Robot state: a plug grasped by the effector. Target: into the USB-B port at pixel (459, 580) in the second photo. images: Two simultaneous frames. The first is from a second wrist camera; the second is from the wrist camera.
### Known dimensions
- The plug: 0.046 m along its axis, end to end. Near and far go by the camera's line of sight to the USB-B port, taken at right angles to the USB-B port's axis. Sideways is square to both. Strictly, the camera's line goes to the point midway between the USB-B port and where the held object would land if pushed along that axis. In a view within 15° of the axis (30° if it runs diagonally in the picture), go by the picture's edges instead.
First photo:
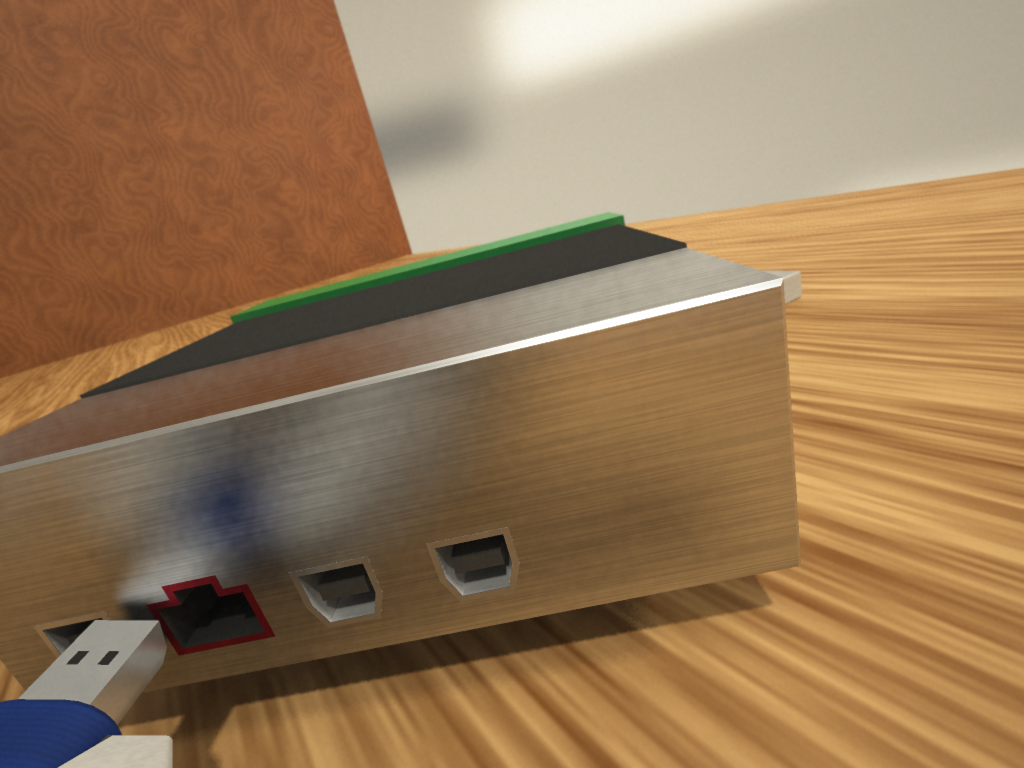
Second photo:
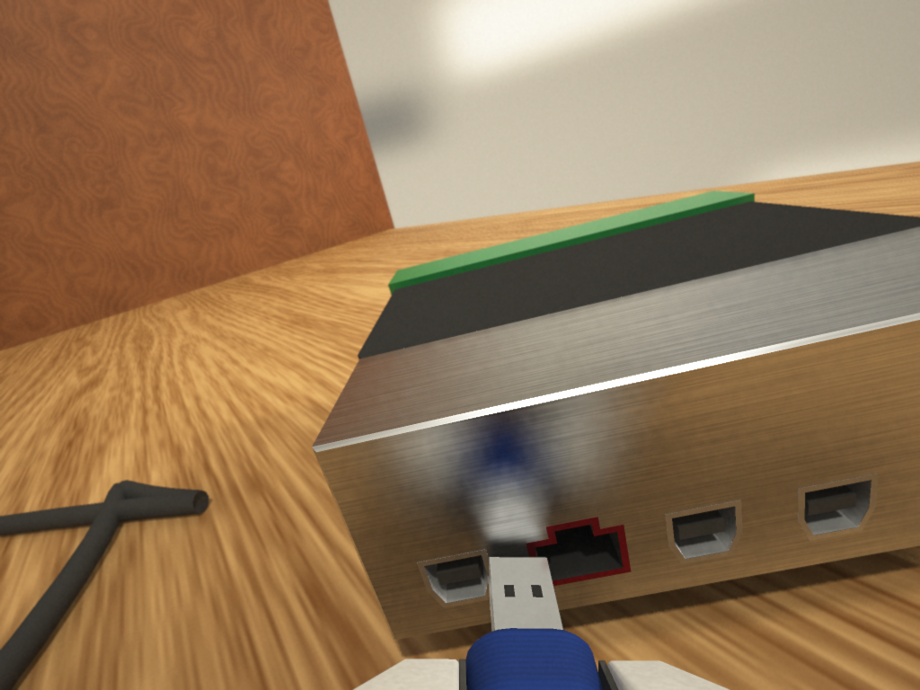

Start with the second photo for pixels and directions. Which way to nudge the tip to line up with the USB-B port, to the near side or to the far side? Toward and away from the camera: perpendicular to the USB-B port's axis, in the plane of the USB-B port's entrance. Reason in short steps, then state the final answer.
The second photo: tip at [516, 575], USB-B port at [459, 580]
The first photo: tip at [135, 640], USB-B port at [88, 645]
Let g be the gap along the axis, d the offset away from the second photo's camera, and s the offset to the right in the second photo
s ≈ 8.3 mm
In the second photo it looks -0.6 mm out along the axis: 0.74 g + 0.67 d - 0.05 s = -0.6
In the first photo it looks 3.9 mm across the axis (right is positive): 0.76 d + 0.65 s = 3.9
Solving: g = 1.5 mm, d = -2.0 mm
So: far side

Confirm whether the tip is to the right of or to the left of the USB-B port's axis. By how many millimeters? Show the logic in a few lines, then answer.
Tip at [516, 575], USB-B port at [459, 580]
Gap along the axis ≈ 1.7 mm
Pushed straight in, it lands at [515, 566]
Its miss has a component of 56.8 px right
Scale that way ≈ 6.81 px/mm
Offset = 56.8 / 6.81 = 8.3 mm
So: 8.3 mm right

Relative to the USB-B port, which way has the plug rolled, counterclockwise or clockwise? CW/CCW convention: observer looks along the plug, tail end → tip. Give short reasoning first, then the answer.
Across its tip, its midline runs from [488, 575] to [544, 576]
Matched to the USB-B port, that would run from [489, 581] to [544, 570]
So it's rolled about 15° clockwise
So: clockwise
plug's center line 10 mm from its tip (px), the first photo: [72, 716]
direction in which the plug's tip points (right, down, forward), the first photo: [0.00, -0.35, 0.94]
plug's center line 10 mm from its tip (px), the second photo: [525, 643]
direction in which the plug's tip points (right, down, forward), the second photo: [0.00, -0.35, 0.94]
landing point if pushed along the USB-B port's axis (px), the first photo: [144, 630]

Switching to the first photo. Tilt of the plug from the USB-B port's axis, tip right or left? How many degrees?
0°

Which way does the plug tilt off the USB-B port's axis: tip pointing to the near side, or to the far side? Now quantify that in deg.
0°

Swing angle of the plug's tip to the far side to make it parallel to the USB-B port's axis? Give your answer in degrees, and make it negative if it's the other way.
0
